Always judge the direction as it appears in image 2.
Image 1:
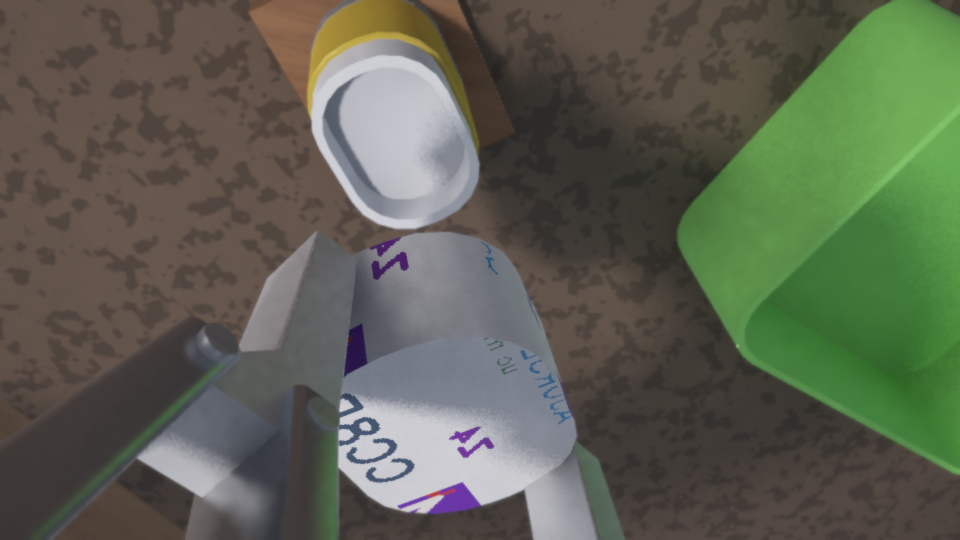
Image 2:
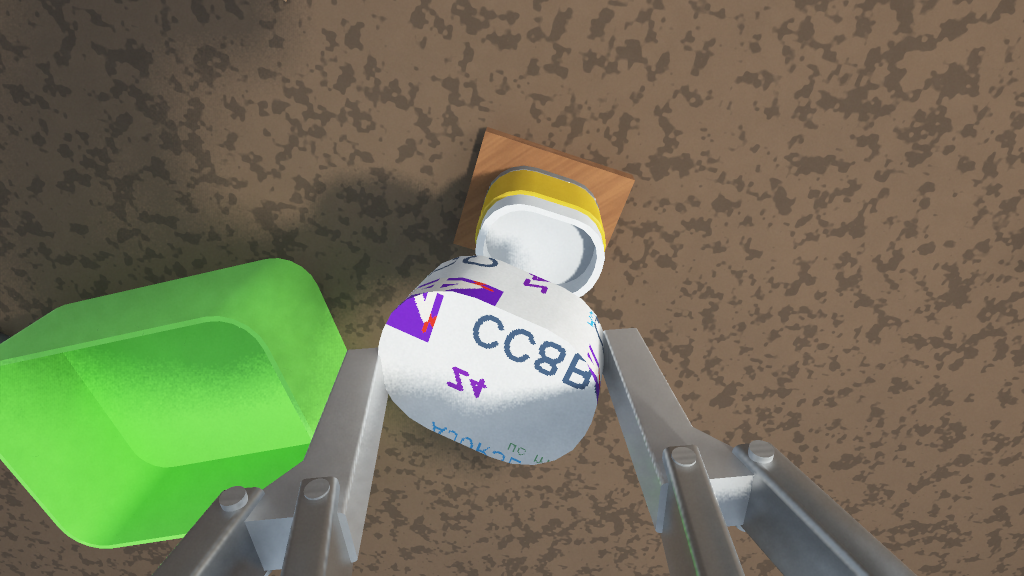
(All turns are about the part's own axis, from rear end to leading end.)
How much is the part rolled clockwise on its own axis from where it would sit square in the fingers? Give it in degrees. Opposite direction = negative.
+23
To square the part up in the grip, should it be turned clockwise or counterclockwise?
Counterclockwise
